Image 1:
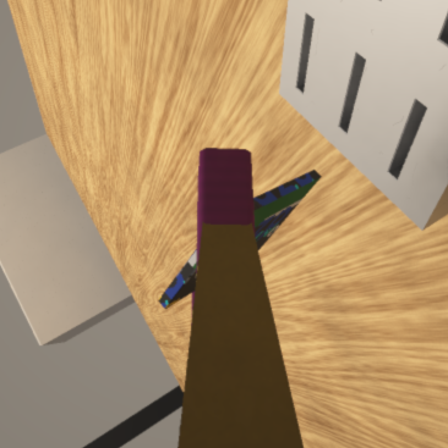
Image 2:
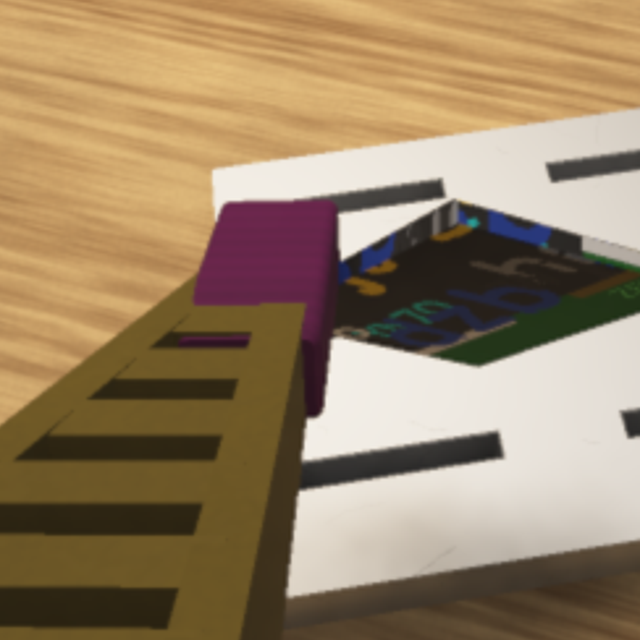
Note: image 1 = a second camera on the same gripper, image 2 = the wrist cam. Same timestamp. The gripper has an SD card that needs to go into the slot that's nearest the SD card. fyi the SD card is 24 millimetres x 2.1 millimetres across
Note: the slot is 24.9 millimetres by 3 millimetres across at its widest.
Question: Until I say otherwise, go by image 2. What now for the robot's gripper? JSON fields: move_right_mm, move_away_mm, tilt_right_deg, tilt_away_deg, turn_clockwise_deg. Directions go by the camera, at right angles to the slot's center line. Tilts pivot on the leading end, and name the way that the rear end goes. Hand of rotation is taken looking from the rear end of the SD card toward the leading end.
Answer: {"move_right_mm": 1.6, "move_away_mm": -0.4, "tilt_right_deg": -31, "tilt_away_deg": 14, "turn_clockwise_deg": -9}
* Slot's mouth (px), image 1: (405, 143)
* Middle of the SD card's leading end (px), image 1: (285, 211)
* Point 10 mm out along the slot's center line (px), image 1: (372, 161)
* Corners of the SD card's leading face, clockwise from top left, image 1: (314, 169), (322, 176), (259, 250), (252, 243)
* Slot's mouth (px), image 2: (399, 460)
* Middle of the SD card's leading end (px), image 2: (376, 335)
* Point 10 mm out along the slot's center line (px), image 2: (397, 429)
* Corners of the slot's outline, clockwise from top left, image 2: (296, 463), (497, 432), (503, 456), (298, 489)
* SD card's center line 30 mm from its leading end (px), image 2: (568, 254)
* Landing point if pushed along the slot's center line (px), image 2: (386, 457)
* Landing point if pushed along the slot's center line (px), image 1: (401, 146)
